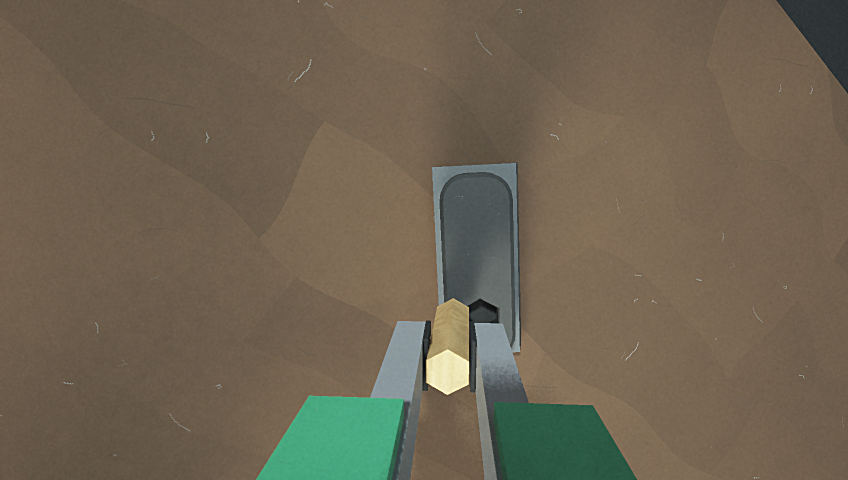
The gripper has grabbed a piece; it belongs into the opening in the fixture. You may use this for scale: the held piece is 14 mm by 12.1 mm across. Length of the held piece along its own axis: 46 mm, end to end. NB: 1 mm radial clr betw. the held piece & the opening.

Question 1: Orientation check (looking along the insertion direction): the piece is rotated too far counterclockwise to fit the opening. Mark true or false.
False
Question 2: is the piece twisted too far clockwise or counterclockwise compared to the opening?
clockwise
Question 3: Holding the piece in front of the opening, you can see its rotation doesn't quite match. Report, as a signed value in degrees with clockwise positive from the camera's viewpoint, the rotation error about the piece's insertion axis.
+3 degrees
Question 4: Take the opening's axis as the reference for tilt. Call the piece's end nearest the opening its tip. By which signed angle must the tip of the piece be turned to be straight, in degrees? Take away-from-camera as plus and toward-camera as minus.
+2°
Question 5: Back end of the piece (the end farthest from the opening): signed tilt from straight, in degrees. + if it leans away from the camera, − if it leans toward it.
2°
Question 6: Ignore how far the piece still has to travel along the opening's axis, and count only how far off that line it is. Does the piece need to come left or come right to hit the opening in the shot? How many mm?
Right, 11 mm
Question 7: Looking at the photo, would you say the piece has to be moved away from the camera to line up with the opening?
Yes
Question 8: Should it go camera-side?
No.
